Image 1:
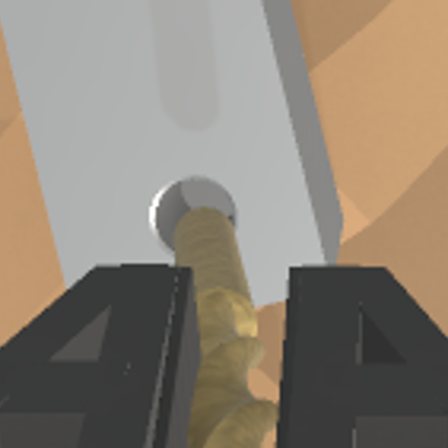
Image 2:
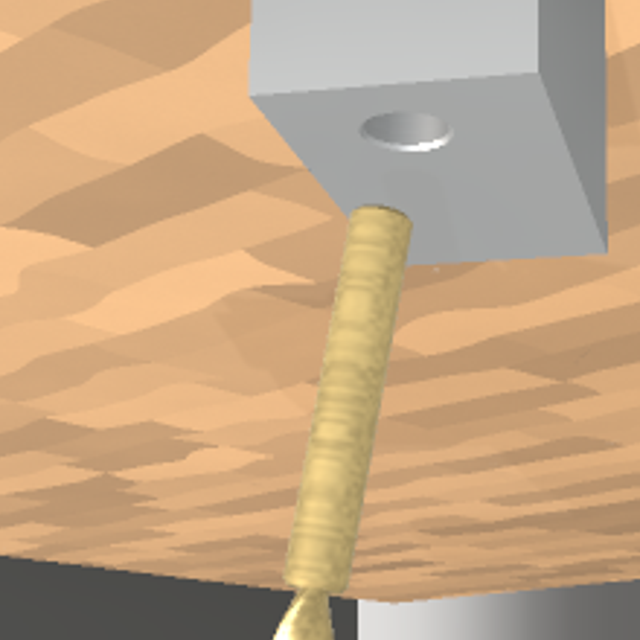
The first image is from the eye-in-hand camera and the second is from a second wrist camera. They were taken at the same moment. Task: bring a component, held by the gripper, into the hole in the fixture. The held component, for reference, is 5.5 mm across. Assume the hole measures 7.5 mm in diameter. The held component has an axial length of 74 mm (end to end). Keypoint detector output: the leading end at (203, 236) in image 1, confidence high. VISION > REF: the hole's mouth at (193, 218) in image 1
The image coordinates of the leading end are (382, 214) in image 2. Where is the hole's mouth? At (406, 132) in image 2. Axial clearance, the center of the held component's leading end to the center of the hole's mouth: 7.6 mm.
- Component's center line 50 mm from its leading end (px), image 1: (229, 400)
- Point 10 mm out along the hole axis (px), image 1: (179, 242)
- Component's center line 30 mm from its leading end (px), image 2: (321, 552)
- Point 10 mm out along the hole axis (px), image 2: (404, 240)
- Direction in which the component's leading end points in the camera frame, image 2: [0.16, -0.97, 0.18]
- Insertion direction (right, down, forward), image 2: [0.01, -0.98, 0.20]
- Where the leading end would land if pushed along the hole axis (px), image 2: (384, 131)
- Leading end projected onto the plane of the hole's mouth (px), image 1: (213, 218)
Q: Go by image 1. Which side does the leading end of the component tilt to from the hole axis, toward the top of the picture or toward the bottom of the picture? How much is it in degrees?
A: Down, 1°
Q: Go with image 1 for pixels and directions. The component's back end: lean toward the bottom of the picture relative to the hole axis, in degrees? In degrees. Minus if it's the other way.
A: -1
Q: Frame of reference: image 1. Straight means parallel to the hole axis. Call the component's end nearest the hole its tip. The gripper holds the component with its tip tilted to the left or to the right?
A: The tip is tilted to the left.
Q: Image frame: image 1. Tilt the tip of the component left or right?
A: Right
